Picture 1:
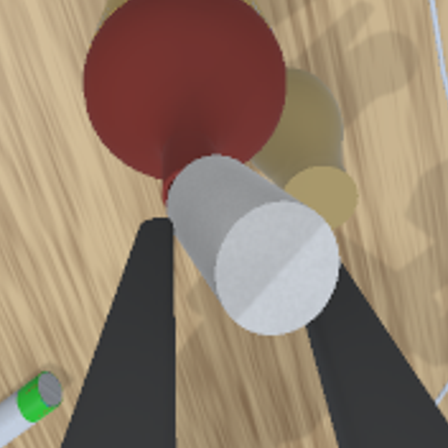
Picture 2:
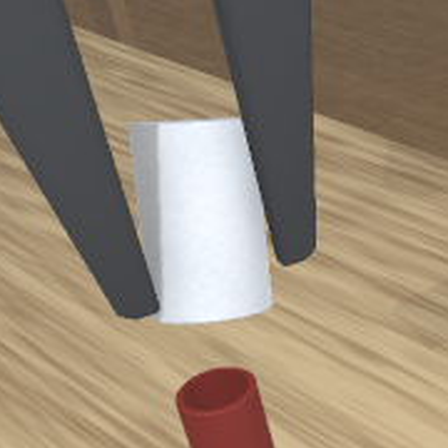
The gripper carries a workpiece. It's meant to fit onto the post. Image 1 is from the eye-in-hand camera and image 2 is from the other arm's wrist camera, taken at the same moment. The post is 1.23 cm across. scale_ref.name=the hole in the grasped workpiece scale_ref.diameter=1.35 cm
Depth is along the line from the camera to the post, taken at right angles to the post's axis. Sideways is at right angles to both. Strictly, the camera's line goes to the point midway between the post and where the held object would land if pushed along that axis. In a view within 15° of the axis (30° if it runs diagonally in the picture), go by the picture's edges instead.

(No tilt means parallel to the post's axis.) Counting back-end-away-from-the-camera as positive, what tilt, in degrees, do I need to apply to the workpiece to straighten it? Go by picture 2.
-20 degrees

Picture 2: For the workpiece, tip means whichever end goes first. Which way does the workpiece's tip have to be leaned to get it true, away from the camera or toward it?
Away

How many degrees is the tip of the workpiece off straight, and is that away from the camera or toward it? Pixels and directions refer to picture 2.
20°, toward the camera

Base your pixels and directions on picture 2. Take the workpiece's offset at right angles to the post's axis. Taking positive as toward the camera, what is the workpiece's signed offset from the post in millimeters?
-6 mm

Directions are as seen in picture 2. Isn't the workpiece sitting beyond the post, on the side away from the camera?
Yes

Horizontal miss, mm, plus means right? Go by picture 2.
3 mm

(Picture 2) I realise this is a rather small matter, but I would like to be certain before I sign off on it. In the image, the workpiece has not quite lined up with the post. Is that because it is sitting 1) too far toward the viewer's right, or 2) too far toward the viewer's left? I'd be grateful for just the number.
1

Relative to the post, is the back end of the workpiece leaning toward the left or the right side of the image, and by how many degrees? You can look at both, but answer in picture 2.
Toward the right side, 9 degrees

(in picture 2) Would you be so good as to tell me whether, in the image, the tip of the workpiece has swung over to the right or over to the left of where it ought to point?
It has swung 9° over to the left.

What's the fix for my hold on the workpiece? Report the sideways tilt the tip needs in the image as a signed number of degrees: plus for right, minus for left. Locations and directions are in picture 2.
9°
